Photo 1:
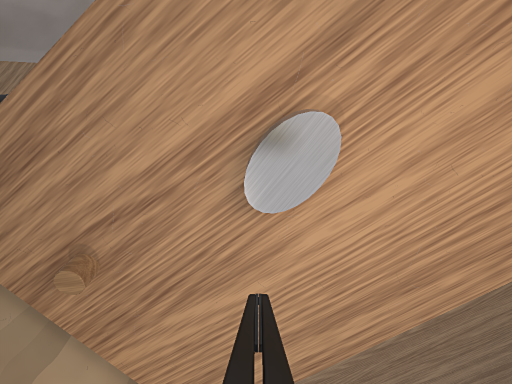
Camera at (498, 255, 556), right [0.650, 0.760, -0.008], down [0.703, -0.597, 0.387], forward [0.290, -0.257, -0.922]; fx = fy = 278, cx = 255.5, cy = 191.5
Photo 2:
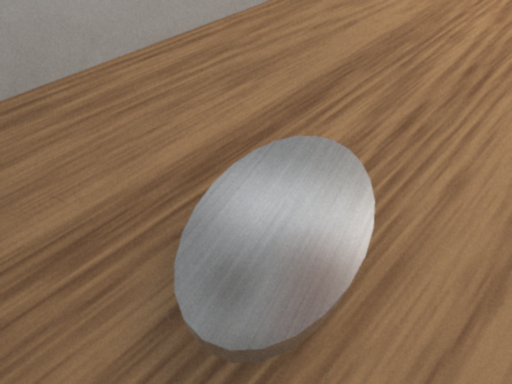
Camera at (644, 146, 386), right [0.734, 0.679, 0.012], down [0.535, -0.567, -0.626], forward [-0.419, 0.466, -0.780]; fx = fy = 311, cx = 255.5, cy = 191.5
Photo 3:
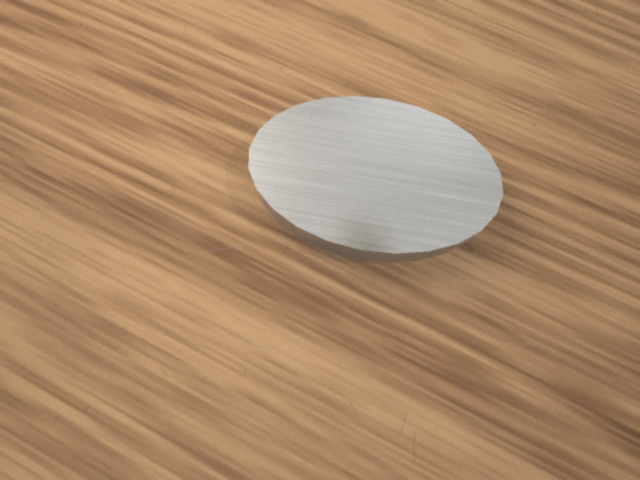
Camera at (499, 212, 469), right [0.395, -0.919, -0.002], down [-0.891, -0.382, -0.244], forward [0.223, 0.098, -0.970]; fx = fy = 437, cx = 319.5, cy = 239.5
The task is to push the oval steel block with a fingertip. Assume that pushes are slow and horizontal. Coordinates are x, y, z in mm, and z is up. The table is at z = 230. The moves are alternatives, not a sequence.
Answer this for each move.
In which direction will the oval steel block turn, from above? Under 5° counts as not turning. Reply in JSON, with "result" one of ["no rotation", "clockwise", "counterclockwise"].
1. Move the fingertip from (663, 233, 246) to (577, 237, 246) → {"result": "counterclockwise"}
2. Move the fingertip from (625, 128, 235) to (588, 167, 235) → {"result": "clockwise"}
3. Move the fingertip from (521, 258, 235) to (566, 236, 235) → {"result": "no rotation"}
